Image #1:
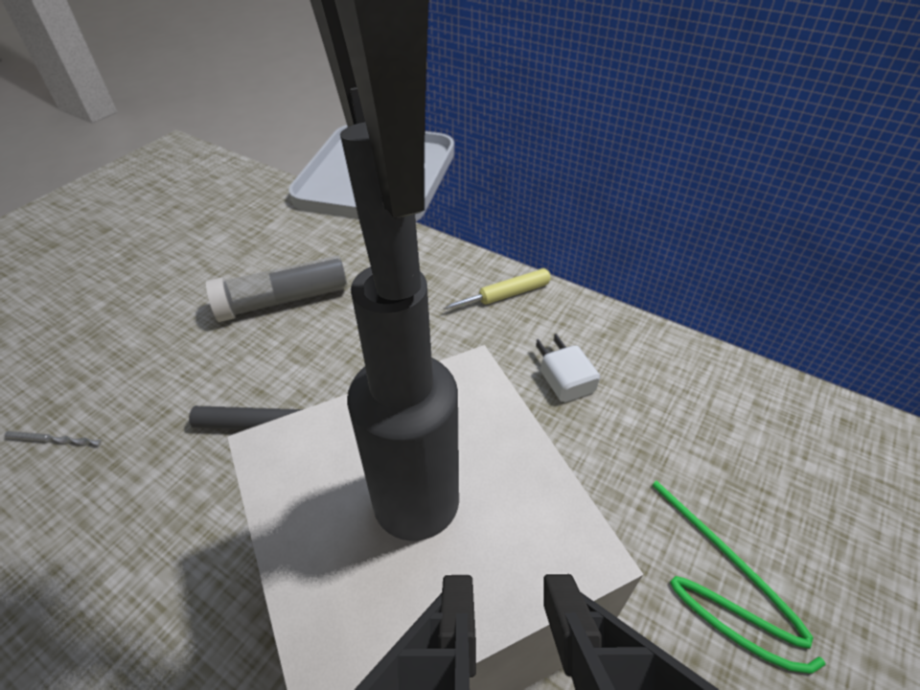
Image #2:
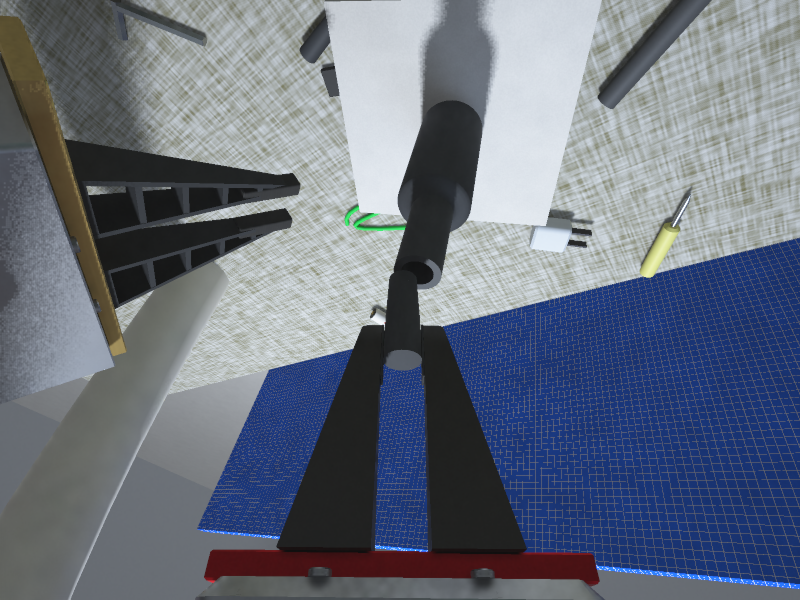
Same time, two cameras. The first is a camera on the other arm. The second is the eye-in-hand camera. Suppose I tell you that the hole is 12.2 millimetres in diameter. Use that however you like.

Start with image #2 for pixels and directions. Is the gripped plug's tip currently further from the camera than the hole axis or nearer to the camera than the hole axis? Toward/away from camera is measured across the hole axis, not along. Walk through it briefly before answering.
Image #2: tip at (402, 279), hole at (417, 273)
Image #1: tip at (399, 287), hole at (389, 286)
Let g be the gap along the axis, d the offset away from image #2's camera, and s the offset to the right in image #2
s ≈ -4.6 mm
In image #2 it looks 3.5 mm out along the axis: 0.74 g + 0.68 d + 0.01 s = 3.5
In image #1 it looks 2.2 mm across the axis (right is positive): 1.0 d - 0.06 s = 2.2
Solving: g = 3.0 mm, d = 1.9 mm
=> Further
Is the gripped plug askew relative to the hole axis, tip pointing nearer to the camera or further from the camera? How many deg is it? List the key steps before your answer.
Tip at (402, 279)
30 mm back along its center line: (402, 348)
If it were straight, that would be at (385, 347)
The difference has a component of 1.7 px nearer to the camera
At about 1.66 px/mm, that's 1.7 / 1.66 = 1.0 mm
Its tail end leans asin(1.0 / 30) = 2° that way, so its tip points further from the camera
=> 2° further
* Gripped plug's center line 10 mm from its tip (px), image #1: (392, 247)
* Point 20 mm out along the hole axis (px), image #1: (379, 213)
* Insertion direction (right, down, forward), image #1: [0.01, 0.68, 0.74]
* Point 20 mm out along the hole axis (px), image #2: (407, 315)
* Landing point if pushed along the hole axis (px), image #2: (404, 273)
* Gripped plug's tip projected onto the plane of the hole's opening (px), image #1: (400, 298)
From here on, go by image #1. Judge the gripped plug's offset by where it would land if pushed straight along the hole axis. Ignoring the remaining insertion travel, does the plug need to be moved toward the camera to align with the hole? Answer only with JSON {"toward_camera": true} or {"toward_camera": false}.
{"toward_camera": false}
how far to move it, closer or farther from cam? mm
farther, 4.4 mm
